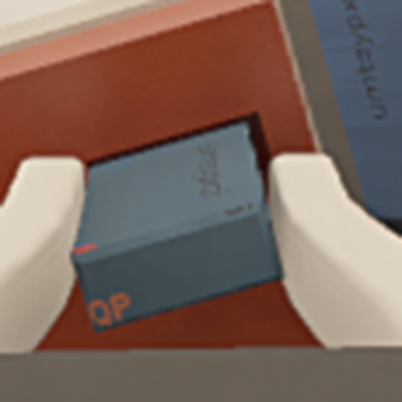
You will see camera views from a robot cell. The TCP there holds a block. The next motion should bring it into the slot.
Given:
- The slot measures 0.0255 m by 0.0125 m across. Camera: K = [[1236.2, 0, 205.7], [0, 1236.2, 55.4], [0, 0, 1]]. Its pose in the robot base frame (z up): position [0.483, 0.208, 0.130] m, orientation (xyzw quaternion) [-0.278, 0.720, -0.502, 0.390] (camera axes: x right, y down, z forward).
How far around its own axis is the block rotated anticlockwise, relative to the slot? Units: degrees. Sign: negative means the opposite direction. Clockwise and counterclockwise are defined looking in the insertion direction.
0
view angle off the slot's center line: 17 degrees
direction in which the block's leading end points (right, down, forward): [-0.03, -0.20, 0.98]
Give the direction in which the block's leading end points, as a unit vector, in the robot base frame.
[0.84, -0.54, 0.00]
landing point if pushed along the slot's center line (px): (177, 175)
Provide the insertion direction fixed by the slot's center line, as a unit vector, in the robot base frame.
[0.84, -0.54, 0.00]
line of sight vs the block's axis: 17 degrees
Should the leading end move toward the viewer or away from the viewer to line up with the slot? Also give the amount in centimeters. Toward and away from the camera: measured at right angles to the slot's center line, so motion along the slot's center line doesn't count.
away, 0.02 cm
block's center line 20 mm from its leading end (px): (177, 222)
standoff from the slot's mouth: 0.02 cm
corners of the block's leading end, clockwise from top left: (98, 170), (239, 129), (255, 181), (115, 221)
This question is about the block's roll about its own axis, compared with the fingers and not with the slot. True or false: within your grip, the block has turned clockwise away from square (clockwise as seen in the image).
False
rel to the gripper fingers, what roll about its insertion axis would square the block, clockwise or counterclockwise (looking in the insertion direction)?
clockwise
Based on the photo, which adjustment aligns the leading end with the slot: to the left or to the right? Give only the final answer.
right
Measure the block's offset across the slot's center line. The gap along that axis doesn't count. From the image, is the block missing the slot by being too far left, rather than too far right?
Yes
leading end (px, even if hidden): (177, 175)
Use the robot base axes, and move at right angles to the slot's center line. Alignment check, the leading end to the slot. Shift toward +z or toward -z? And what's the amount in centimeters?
-z, 0.05 cm
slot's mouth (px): (184, 177)
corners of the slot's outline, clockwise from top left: (85, 161), (258, 110), (282, 192), (111, 241)
